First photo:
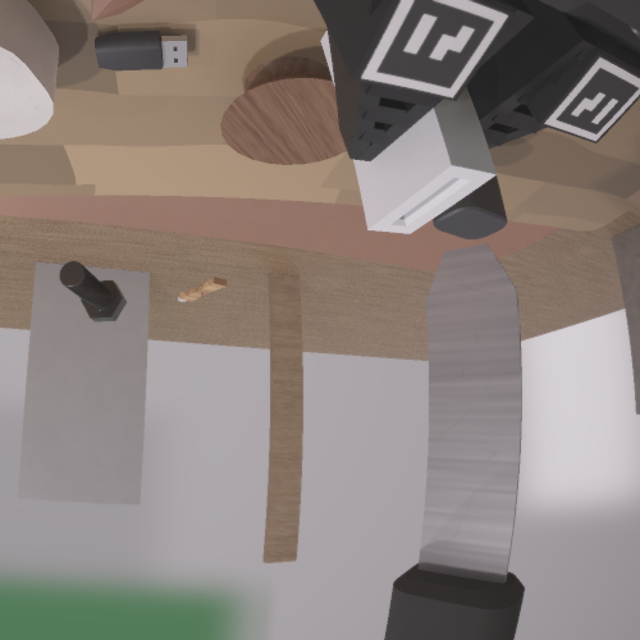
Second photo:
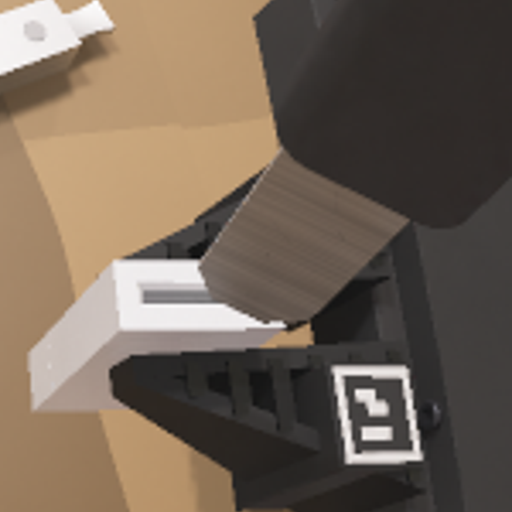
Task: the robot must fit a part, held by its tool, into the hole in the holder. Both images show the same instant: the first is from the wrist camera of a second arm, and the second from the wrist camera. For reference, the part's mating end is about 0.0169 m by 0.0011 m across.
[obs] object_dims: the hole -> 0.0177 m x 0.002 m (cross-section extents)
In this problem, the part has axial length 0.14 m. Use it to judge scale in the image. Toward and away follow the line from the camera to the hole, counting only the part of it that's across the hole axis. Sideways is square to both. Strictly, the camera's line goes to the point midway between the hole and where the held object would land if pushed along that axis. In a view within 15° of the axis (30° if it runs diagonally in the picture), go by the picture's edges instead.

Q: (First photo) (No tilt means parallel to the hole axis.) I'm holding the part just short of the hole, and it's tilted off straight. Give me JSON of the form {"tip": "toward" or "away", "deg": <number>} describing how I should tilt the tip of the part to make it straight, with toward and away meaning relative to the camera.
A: {"tip": "away", "deg": 5.5}
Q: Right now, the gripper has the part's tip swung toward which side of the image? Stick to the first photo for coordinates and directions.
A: Right
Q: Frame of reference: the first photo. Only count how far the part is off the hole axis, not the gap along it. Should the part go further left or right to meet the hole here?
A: left
